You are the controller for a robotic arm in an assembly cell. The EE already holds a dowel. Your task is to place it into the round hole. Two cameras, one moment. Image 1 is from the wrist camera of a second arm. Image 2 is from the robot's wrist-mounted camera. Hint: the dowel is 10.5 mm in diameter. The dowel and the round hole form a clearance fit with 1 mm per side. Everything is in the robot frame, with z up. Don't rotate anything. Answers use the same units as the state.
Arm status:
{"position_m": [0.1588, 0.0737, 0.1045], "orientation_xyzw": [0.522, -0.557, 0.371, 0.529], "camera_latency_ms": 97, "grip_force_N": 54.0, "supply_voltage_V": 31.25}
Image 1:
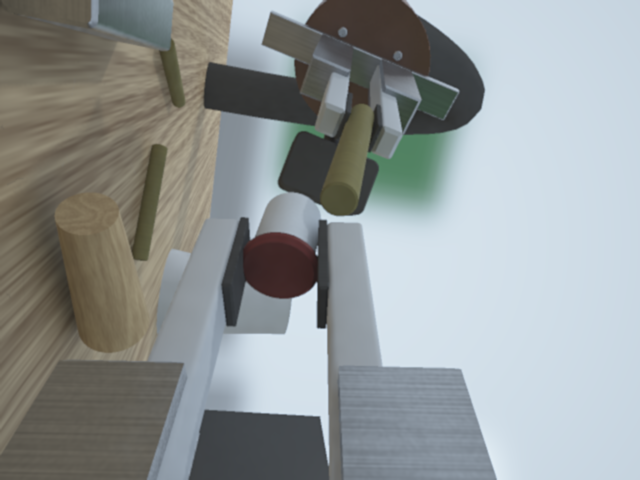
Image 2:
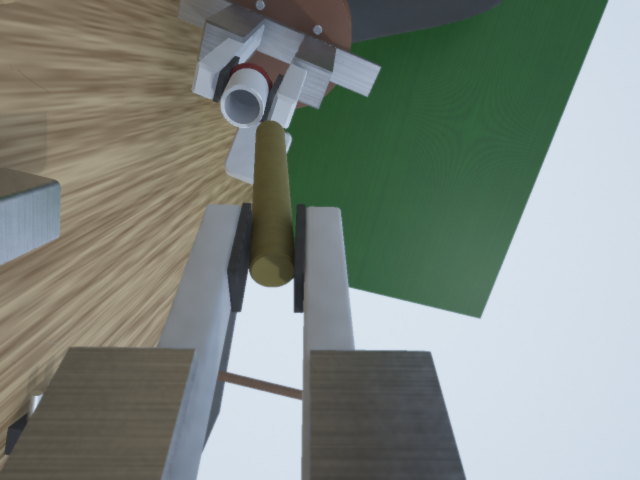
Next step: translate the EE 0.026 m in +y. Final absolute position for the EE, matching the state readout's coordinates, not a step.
[0.1588, 0.0997, 0.1045]

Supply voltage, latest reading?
31.25 V
